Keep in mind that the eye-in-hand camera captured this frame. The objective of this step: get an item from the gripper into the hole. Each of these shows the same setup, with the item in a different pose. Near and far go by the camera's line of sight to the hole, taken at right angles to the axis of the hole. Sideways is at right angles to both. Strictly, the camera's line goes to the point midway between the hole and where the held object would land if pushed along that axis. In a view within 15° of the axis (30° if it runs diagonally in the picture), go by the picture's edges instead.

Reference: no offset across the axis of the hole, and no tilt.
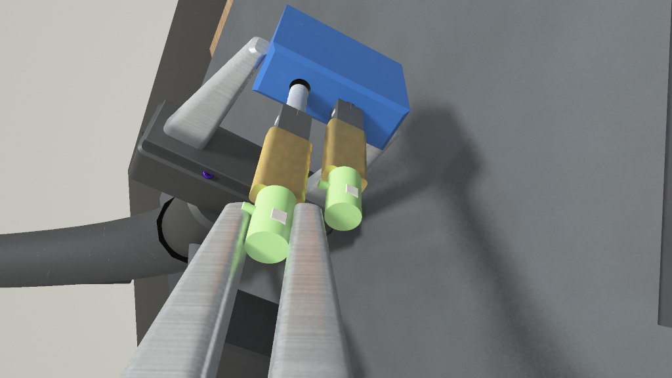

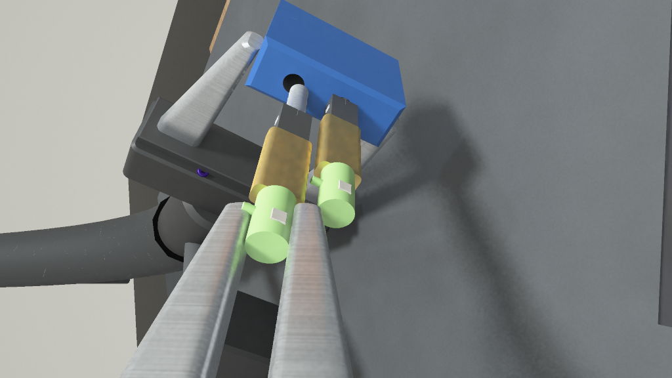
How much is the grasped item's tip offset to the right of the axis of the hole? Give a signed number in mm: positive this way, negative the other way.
2.1

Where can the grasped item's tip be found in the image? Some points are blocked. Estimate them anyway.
(299, 91)

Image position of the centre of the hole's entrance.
(293, 84)

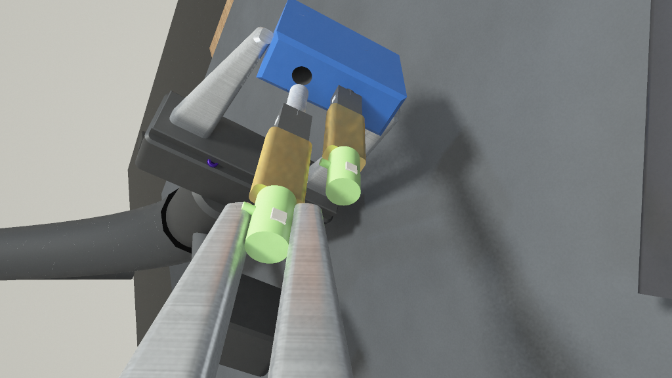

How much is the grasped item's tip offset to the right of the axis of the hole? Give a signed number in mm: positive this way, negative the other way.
0.2

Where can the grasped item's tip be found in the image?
(299, 91)

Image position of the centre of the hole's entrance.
(301, 76)

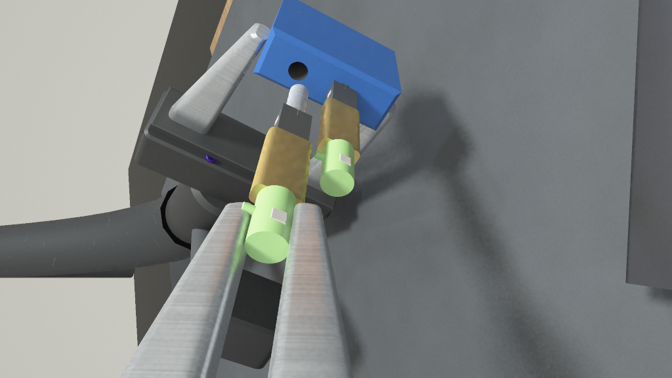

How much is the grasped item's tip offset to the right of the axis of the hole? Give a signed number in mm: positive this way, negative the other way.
1.7

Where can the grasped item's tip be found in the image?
(299, 91)

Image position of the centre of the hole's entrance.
(298, 71)

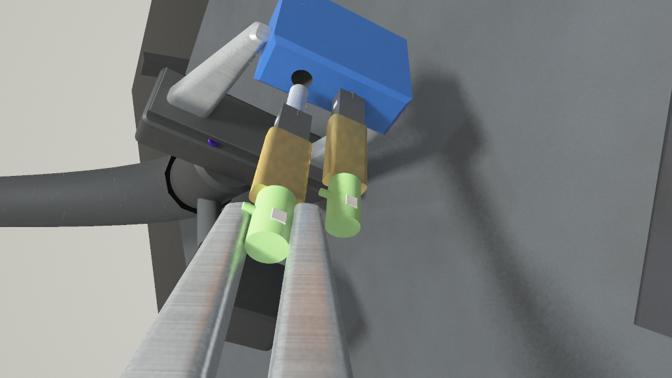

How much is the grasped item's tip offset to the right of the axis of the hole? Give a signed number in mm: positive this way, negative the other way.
-0.1

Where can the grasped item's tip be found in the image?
(299, 91)

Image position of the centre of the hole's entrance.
(301, 79)

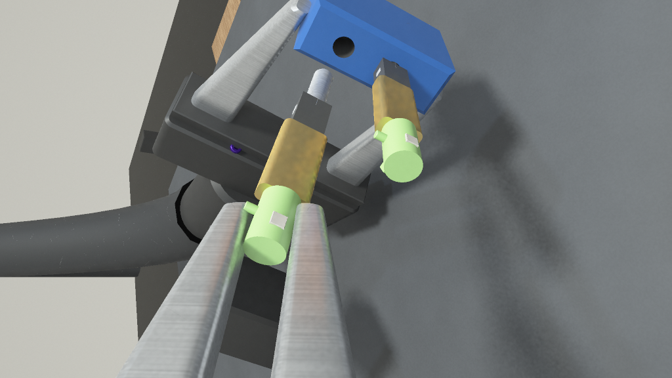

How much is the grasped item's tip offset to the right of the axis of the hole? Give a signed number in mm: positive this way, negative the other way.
-4.9

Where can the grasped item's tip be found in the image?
(323, 75)

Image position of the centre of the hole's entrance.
(343, 47)

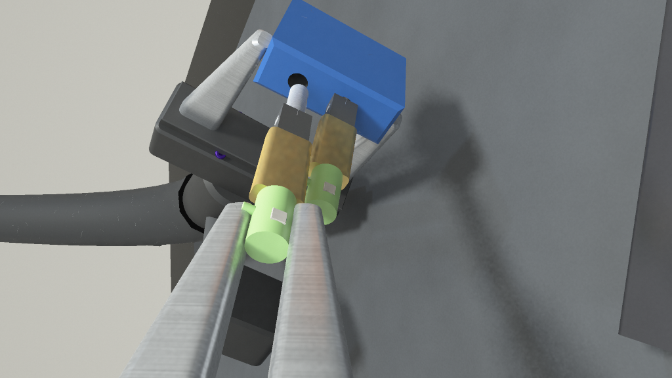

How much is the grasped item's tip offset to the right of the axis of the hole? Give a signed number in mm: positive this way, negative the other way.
1.3

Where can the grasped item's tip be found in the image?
(299, 91)

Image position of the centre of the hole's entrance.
(297, 82)

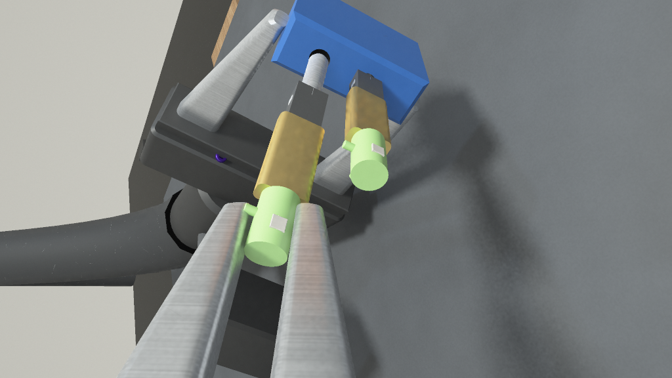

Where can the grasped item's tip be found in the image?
(319, 60)

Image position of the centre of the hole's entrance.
(319, 59)
